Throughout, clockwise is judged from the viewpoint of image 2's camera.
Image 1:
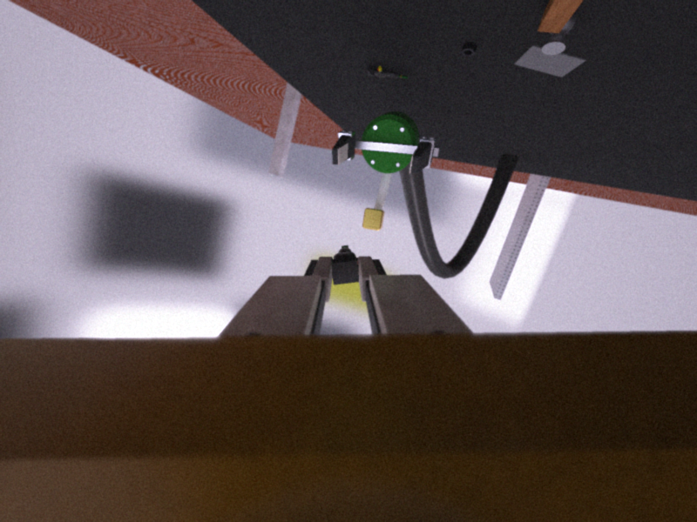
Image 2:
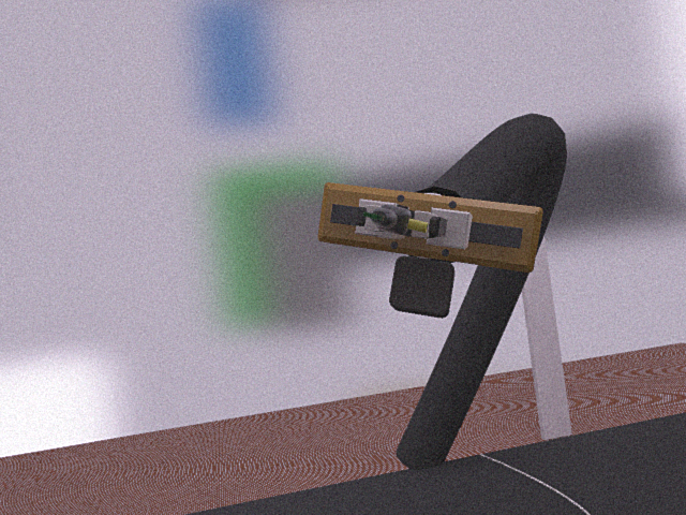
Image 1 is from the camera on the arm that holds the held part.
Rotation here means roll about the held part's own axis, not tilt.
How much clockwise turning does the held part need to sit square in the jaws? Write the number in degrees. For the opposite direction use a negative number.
-7
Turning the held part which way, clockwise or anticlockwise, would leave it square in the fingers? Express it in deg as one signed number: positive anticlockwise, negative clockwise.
7
